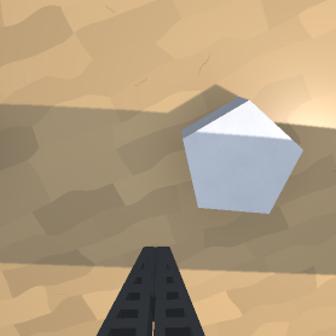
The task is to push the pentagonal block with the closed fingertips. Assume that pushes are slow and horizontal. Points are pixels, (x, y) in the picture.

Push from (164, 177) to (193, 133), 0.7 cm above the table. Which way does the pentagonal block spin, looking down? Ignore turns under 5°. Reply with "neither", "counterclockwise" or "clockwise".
clockwise

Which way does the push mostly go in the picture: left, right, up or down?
up
